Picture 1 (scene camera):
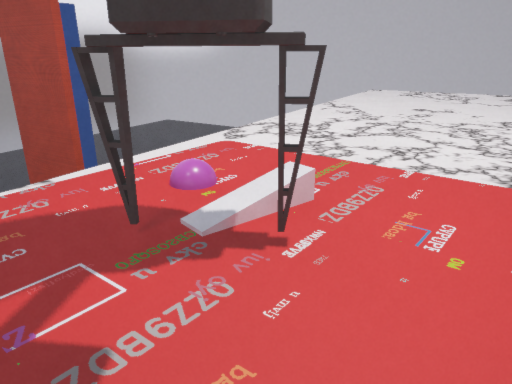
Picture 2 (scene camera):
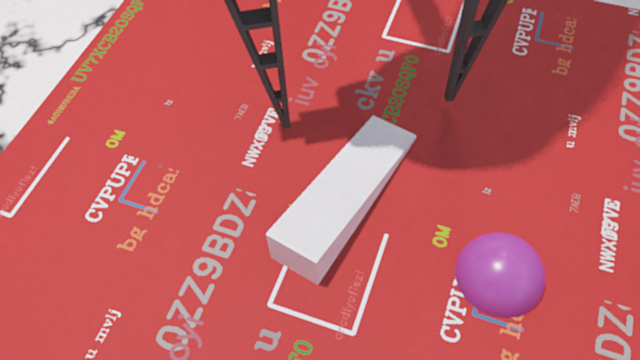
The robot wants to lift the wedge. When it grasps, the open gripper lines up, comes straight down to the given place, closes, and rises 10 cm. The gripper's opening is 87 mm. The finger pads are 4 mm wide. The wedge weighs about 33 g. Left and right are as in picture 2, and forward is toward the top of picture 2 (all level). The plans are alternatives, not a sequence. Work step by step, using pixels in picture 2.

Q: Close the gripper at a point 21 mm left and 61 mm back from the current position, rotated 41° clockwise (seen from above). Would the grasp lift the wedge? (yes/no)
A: Open fingertips: [257, 174] and [412, 248]
Their height above the table: 6 mm
Way in: clear.
The fingers overlap it by 11 mm from their tips.
Width at the pads: 26 mm
Once gripped, the pads press on it head-on.
Weight: about 33 g
Center of mass: [334, 205], 2 mm horizontally from the middle of where it's gripped
The pads can hold that.
Answer: yes

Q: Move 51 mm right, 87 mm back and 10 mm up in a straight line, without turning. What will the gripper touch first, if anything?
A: Path of the gripper's tip: [368, 111] to [491, 245]
Height above the table: 7 mm to 17 mm
After 37 mm, a finger hits the wedge at [325, 168].
Answer: The wedge

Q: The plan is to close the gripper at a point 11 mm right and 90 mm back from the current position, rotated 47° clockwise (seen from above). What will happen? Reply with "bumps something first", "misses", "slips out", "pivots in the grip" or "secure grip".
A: Open fingertips: [324, 214] and [485, 316]
Their height above the table: 7 mm
Way in: a finger hits the wedge at [321, 206].
Answer: bumps something first

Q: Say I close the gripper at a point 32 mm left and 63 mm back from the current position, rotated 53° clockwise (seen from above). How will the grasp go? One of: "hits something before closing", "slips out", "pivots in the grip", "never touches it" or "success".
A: Open fingertips: [248, 165] and [379, 267]
Their height above the table: 6 mm
Way in: clear.
The fingers overlap it by 14 mm from their tips.
Width at the pads: 27 mm
Once gripped, the pads press on it head-on.
Weight: about 33 g
Center of mass: [334, 205], 11 mm horizontally from the middle of where it's gripped
The pads can hold that.
Answer: success

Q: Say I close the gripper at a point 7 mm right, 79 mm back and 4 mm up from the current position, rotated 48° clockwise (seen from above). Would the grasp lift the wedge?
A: Open fingertips: [317, 190] and [475, 288]
Their height above the table: 11 mm
Way in: a finger hits the wedge at [314, 187].
Answer: No.
